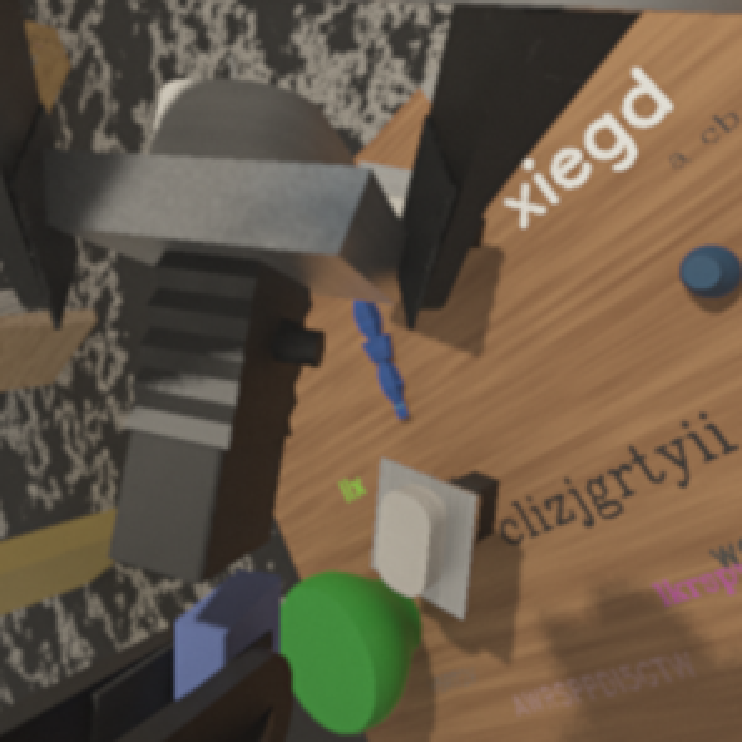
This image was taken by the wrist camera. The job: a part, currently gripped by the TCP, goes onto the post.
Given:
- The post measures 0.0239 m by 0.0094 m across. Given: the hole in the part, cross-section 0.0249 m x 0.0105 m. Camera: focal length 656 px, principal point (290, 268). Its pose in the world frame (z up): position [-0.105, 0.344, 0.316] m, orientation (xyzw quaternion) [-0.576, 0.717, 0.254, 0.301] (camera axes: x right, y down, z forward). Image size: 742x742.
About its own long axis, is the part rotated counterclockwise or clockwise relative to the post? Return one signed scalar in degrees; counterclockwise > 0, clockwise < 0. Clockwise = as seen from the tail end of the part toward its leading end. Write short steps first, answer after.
Across its leading end, its midline runs from (154, 538) to (240, 561)
Matched to the post, that would run from (156, 537) to (239, 562)
So it's rolled about 4° counterclockwise
Answer: 4
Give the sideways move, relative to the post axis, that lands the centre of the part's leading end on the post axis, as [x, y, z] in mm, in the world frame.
[0.0, 2.8, -9.9]
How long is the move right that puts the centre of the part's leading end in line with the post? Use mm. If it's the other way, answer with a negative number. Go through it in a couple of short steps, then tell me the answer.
Leading end at (196, 549), post at (232, 597)
Gap along the axis ≈ 11.9 mm
Pushed straight on, it lands at (196, 622)
Its miss has a component of 36.0 px left
Scale that way ≈ 5.83 px/mm
Offset = 36.0 / 5.83 = 6.2 mm
Answer: 6.2
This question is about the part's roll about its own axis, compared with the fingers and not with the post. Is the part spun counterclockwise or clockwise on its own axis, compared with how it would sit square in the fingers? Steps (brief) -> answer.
Across its leading end, its midline runs from (154, 538) to (240, 561)
Square in the fingers, that would run from (149, 542) to (244, 556)
So it's rolled about 22° clockwise
Answer: Clockwise
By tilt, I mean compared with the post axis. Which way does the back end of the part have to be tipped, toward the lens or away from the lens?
Toward the lens
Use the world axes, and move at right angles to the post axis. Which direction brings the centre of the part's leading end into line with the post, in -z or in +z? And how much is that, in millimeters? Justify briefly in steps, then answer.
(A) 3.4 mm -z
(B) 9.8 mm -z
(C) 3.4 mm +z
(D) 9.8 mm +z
Move right ≈ 6.2 mm, along [-0.15, -0.59, -0.79]
Move away from the camera ≈ 8.2 mm, along [0.12, 0.79, -0.60]
z: 6.2 × -0.79 + 8.2 × -0.6 = -9.8 mm
Answer: B
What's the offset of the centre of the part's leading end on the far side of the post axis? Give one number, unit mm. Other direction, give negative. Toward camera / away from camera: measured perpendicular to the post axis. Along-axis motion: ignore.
-8.2
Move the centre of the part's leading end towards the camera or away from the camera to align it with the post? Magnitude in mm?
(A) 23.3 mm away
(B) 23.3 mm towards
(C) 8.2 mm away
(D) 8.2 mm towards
C
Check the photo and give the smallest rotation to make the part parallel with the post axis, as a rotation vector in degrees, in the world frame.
[-2, -10, 2]
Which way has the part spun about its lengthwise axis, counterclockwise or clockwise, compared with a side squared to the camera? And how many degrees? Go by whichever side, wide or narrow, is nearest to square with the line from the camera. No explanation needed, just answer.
23 degrees clockwise
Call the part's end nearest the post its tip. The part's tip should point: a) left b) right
b
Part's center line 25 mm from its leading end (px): (222, 398)
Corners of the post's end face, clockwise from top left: (173, 623), (238, 568), (282, 575), (224, 635)
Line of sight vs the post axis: 66 degrees
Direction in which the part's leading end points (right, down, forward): [-0.16, 0.98, -0.14]
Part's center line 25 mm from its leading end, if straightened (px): (198, 398)
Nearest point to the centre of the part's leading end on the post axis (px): (232, 530)
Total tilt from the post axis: 11 degrees
